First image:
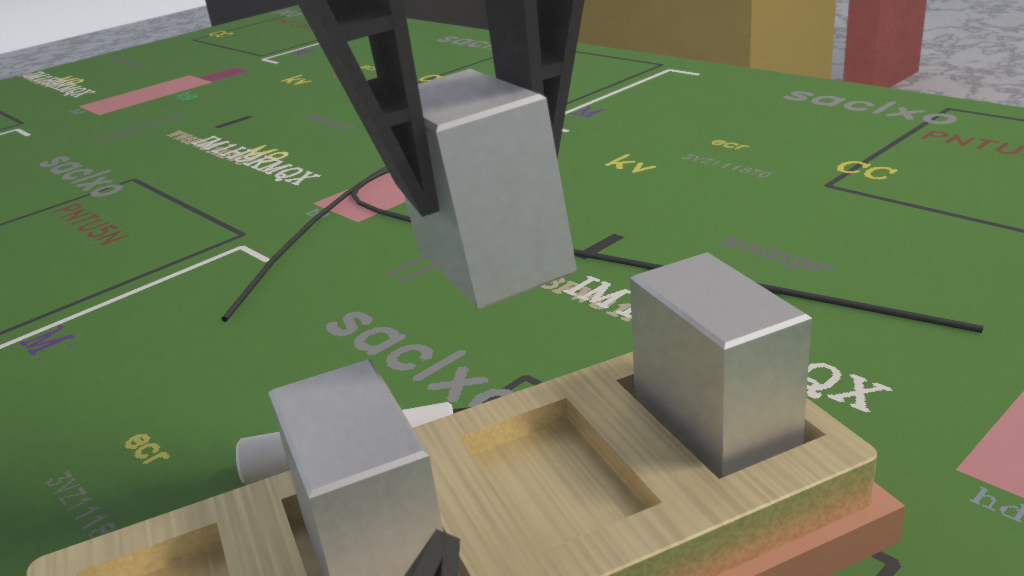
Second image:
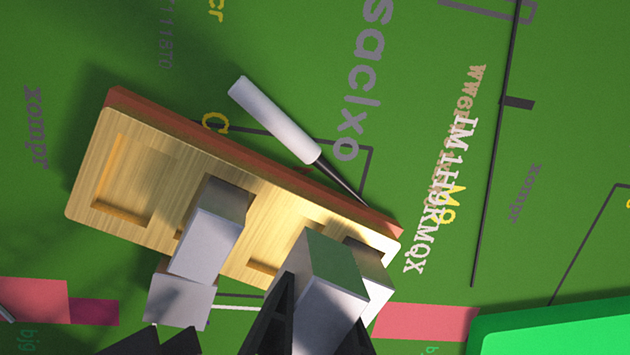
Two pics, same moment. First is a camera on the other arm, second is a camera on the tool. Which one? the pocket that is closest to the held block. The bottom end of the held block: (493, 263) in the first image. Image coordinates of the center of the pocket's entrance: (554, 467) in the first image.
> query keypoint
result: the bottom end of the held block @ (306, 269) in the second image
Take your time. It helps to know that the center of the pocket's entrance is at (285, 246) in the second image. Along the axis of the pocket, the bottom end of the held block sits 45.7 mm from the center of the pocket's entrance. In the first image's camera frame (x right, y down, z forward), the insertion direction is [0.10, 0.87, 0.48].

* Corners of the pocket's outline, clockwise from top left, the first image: (458, 436), (566, 397), (662, 502), (538, 553)
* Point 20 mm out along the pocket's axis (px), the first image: (547, 396)
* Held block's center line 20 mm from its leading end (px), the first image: (475, 180)
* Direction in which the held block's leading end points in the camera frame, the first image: [0.19, 0.88, 0.44]
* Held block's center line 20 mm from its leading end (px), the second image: (310, 297)
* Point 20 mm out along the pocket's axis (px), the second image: (286, 267)
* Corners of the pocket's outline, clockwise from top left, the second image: (280, 205), (325, 225), (289, 282), (245, 265)
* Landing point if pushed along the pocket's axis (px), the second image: (298, 219)
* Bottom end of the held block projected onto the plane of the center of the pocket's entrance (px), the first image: (513, 425)

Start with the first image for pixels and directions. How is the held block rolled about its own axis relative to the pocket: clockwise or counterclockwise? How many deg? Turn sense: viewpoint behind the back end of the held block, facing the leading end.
0 deg

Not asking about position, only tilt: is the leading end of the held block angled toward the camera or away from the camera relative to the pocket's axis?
Toward

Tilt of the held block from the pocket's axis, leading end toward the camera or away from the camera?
Toward

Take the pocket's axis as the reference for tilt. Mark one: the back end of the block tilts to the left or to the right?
left

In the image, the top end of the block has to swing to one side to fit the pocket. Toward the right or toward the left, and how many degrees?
Toward the right, 5°

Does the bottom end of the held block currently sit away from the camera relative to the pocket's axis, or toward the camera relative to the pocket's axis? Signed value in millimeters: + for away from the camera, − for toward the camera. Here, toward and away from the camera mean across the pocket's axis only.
17.3

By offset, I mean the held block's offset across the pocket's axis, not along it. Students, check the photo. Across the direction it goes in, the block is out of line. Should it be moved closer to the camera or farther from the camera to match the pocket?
Closer

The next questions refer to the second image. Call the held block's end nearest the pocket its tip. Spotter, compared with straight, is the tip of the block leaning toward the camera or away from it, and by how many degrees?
Away from the camera, 6°

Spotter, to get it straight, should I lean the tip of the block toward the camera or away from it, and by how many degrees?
Toward the camera, 6°

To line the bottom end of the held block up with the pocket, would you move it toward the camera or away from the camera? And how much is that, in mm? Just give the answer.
16.9 mm away
